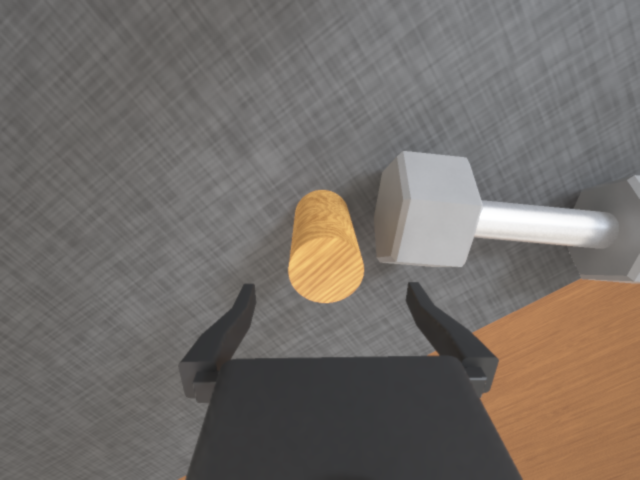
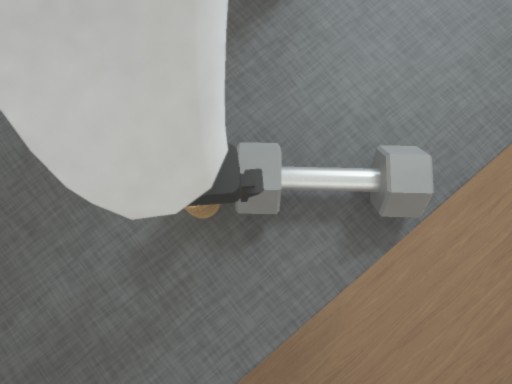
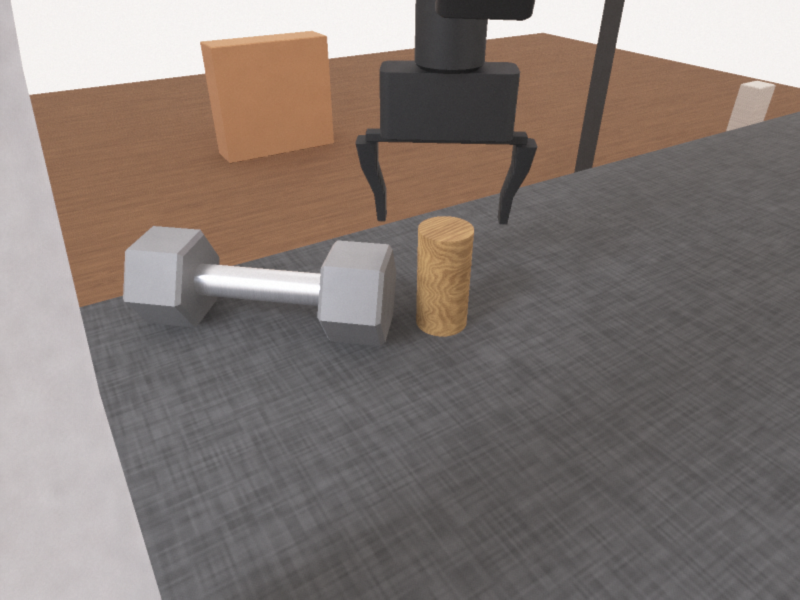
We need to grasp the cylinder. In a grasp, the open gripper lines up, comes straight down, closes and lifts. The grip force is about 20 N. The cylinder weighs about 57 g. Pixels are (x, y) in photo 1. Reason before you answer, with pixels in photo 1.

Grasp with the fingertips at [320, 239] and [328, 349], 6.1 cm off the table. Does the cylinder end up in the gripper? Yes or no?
Way in: a finger hits the cylinder at [310, 255].
Answer: No
